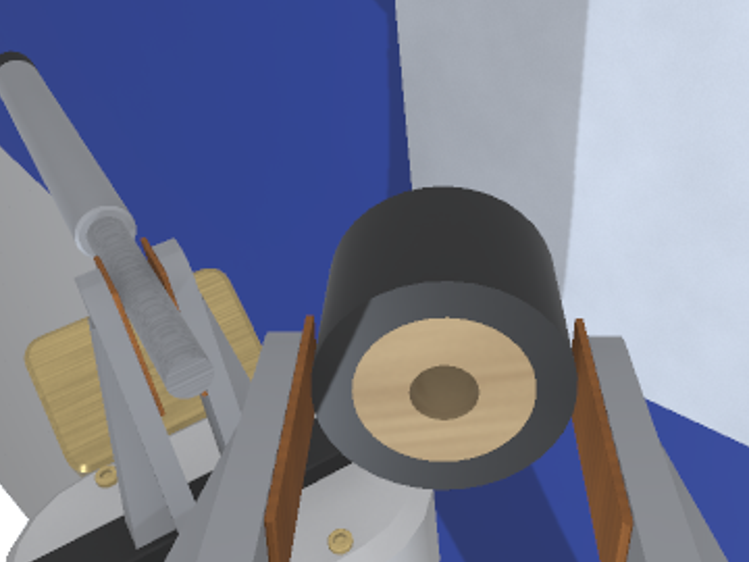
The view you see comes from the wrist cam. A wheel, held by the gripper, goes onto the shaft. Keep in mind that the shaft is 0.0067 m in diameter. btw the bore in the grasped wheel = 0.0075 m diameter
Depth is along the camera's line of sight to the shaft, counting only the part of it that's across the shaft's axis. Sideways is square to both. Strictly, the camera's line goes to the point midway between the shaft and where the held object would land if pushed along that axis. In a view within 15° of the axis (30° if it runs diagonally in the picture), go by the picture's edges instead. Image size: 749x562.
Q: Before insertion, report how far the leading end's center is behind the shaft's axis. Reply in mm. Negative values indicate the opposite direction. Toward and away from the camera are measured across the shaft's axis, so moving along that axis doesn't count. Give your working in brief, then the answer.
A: Leading end at (442, 283), shaft at (190, 377)
Gap along the axis ≈ 18.2 mm
Pushed straight on, it lands at (375, 224)
Its miss has a component of 3.3 px toward the viewer
Scale that way ≈ 5.7 px/mm
Offset = 3.3 / 5.7 = 0.6 mm
=> -0.6
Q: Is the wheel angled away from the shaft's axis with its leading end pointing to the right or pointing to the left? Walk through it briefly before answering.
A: Leading end at (442, 283)
20 mm back along its center line: (444, 384)
If it were straight, that would be at (536, 367)
The difference has a component of 83.5 px to the left
At about 9.12 px/mm, that's 83.5 / 9.12 = 9.2 mm
Its back end leans asin(9.2 / 20) = 27° that way, so its leading end points to the right
=> right
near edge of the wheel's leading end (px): (394, 192)
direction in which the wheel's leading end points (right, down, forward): [0.00, -0.51, 0.86]
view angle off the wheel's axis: 33 degrees
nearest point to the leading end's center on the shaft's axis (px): (237, 458)
